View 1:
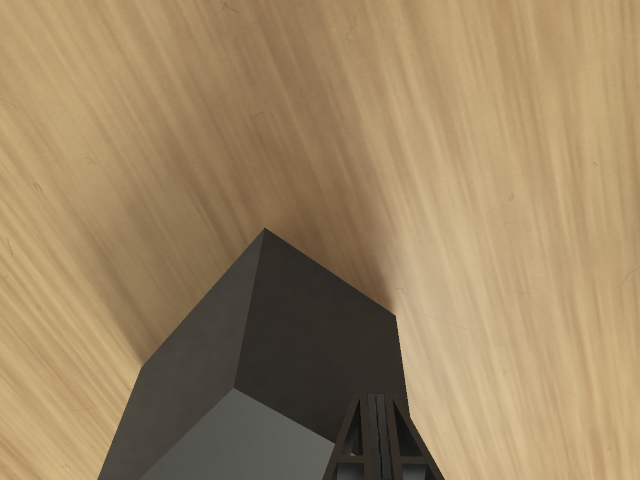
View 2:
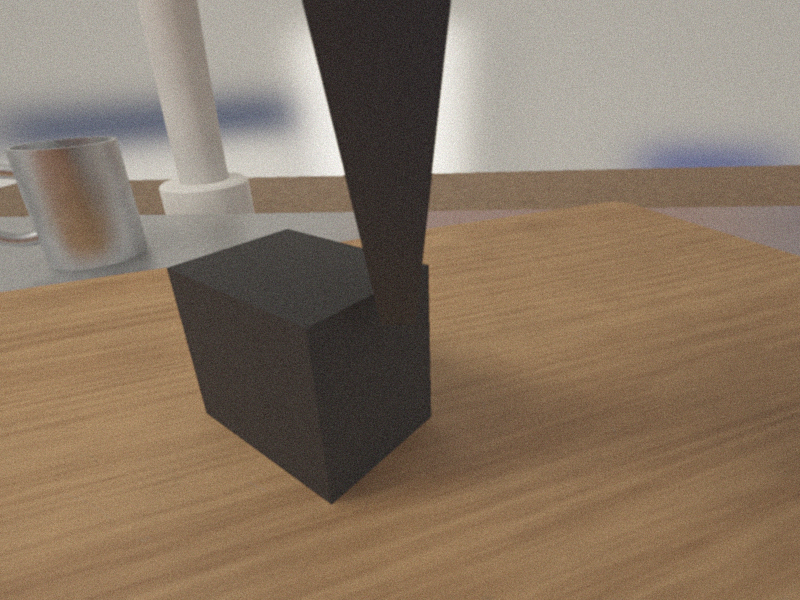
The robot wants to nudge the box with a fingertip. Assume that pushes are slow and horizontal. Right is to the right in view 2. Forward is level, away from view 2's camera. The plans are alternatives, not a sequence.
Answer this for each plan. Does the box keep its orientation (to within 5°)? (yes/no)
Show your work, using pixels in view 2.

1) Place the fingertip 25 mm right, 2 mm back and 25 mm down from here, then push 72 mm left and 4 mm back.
Center of mass: [306, 346]
Path: [488, 393] to [238, 409]
Looking along the push, its line passes 37 mm left of the center of mass.
Pushing on the left turns it clockwise.
Answer: no

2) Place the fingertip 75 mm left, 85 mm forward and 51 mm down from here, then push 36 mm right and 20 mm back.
Center of mass: [306, 346]
Path: [248, 334] to [315, 354]
Looking along the push, its line passes 26 mm left of the center of mass.
Pushing on the left turns it clockwise.
Answer: no

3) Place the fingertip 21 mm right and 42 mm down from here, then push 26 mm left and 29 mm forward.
Center of mass: [306, 346]
Path: [471, 434] to [389, 382]
Looking along the push, its line passes 20 mm right of the center of mass.
Pushing on the right turns it counterclockwise.
Answer: no

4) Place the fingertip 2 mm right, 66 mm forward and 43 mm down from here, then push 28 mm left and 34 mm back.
Center of mass: [306, 346]
Path: [408, 332] to [335, 379]
Looking along the push, its line passes 6 mm left of the center of mass.
Pushing on the left turns it clockwise.
Answer: no

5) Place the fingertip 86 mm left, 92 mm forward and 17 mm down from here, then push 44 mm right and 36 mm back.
Center of mass: [306, 346]
Path: [214, 263] to [292, 293]
Looking along the push, its line passes 13 mm left of the center of mass.
Pushing on the left turns it clockwise.
Answer: no

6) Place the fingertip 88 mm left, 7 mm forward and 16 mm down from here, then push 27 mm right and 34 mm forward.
Center of mass: [306, 346]
Path: [110, 364] to [233, 309]
Looking along the push, its line passes 27 mm left of the center of mass.
Pushing on the left turns it clockwise.
Answer: no
